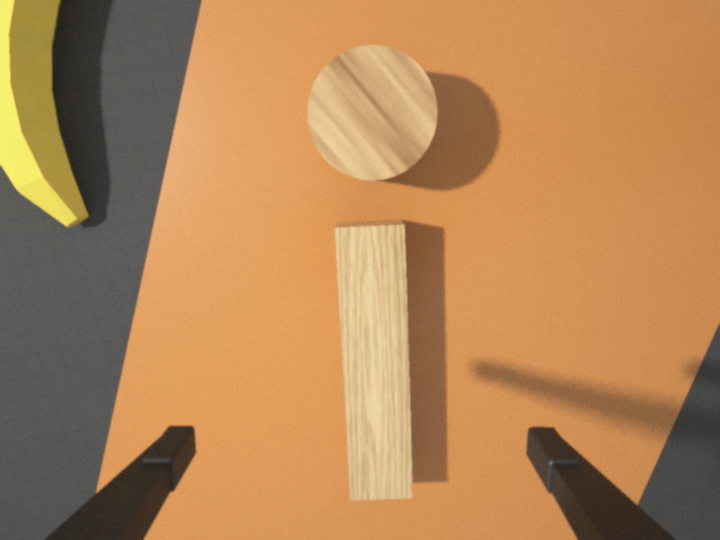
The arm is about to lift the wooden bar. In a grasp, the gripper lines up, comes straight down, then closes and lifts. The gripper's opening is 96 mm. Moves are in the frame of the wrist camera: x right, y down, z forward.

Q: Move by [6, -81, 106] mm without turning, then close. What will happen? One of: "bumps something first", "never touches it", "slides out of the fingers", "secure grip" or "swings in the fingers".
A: never touches it

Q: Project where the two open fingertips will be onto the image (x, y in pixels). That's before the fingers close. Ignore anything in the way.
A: [276, 207] and [469, 207]

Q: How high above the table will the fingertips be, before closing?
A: 8 mm

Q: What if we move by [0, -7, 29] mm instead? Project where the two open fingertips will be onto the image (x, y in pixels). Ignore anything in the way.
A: [222, 393] and [499, 394]

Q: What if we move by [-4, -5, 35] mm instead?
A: [215, 393] and [482, 393]

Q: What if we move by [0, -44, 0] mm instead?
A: [196, 289] and [526, 290]
